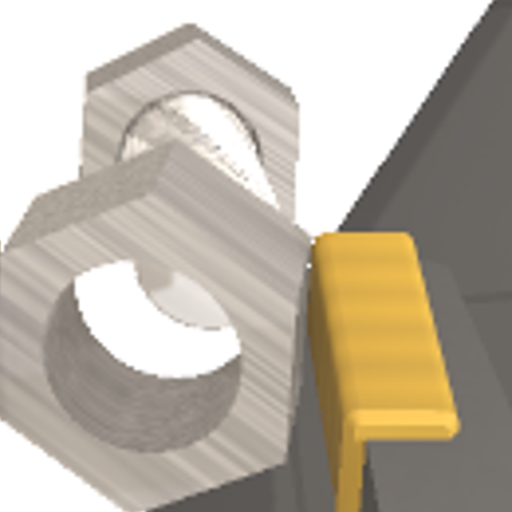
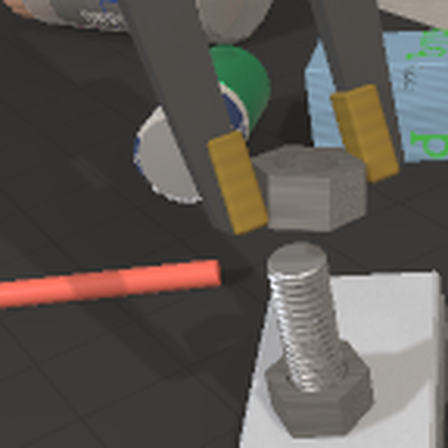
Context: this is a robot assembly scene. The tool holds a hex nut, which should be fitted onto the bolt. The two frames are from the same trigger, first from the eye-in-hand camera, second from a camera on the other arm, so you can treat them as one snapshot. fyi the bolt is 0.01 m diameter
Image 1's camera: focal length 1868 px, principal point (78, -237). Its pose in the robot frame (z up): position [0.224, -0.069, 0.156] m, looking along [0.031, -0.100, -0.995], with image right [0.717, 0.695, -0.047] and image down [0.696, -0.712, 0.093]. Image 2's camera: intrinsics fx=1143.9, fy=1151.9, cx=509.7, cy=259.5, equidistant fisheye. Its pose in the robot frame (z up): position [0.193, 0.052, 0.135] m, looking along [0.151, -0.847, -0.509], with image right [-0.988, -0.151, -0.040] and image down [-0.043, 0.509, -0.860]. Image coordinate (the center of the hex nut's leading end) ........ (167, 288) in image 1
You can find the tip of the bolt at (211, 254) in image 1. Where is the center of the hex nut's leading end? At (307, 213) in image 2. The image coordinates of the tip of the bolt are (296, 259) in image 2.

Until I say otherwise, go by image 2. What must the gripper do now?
Swing the hex nut's tail end 8.5° left and 11.9° closer to the camera, pivoting on its leading end. Move the hex nut 2.9 mm left and 0.9 mm closer to the camera. Then slide it straight on.
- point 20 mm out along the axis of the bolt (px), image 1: (238, 368)
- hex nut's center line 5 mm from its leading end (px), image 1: (152, 328)
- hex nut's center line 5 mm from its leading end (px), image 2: (306, 182)
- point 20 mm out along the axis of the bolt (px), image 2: (277, 149)
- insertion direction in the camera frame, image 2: [0.04, 0.82, 0.58]
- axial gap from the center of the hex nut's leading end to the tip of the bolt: 7.5 mm
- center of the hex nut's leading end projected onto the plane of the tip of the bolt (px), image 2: (313, 252)
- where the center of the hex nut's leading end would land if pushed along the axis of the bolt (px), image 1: (162, 251)
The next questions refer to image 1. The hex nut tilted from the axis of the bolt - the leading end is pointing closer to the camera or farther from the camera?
closer
